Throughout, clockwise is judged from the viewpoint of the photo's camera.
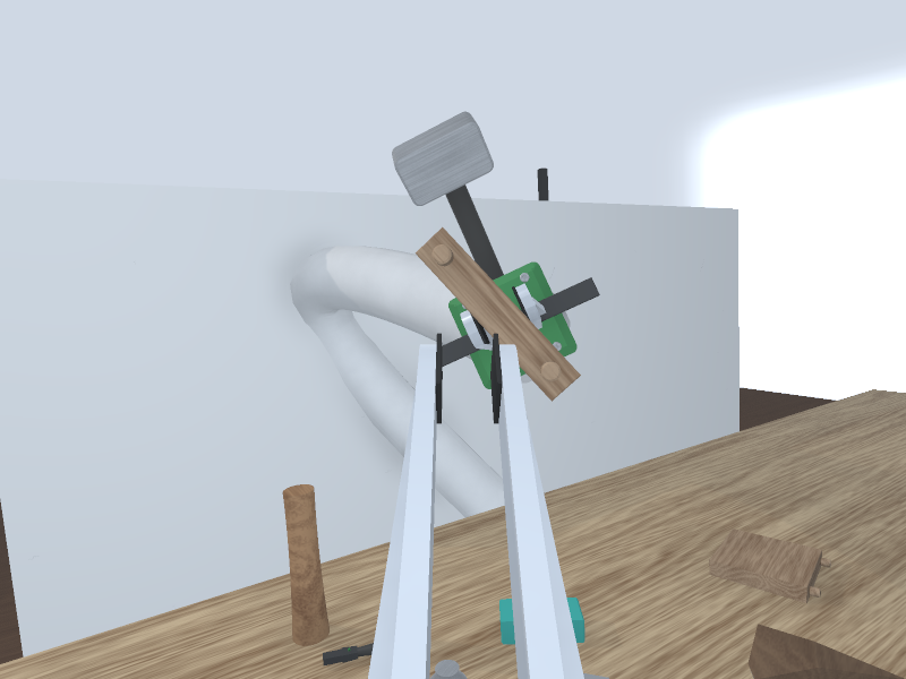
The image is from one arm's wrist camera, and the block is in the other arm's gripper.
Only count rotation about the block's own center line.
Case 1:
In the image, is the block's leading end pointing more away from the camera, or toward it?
Toward

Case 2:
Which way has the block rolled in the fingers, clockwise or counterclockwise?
Counterclockwise

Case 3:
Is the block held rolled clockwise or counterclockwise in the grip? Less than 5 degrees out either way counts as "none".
Counterclockwise
